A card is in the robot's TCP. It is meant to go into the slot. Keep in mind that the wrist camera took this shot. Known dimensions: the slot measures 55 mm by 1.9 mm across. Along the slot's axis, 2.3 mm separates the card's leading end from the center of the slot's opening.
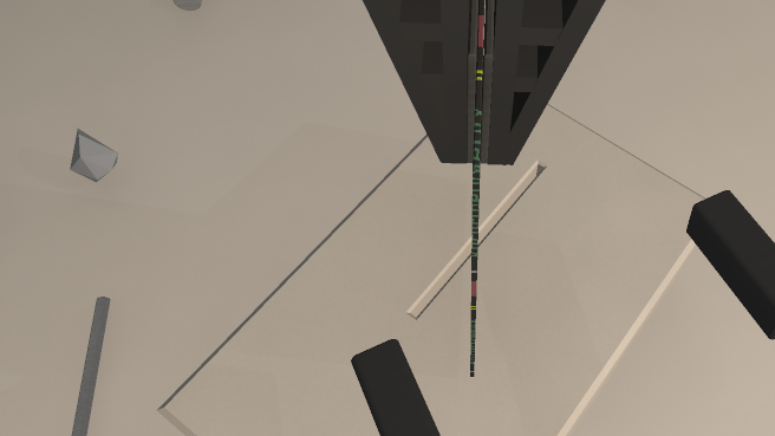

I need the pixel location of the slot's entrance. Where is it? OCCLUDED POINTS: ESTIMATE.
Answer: (480, 234)
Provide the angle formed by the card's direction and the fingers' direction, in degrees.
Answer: 1
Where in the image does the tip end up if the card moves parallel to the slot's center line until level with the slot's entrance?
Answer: (475, 274)
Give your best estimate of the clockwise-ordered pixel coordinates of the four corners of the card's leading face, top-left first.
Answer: (476, 183), (479, 183), (474, 371), (470, 371)
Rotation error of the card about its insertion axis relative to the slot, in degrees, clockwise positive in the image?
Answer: -35
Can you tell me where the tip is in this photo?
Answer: (475, 270)
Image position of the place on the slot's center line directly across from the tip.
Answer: (481, 230)
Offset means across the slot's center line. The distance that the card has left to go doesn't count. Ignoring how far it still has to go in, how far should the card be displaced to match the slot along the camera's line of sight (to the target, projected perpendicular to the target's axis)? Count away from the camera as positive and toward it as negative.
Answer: +11.4 mm
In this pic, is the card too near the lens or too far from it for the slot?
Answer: Too near
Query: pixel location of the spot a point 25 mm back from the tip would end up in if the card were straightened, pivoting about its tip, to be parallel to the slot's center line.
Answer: (477, 221)
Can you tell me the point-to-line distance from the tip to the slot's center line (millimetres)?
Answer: 11.4
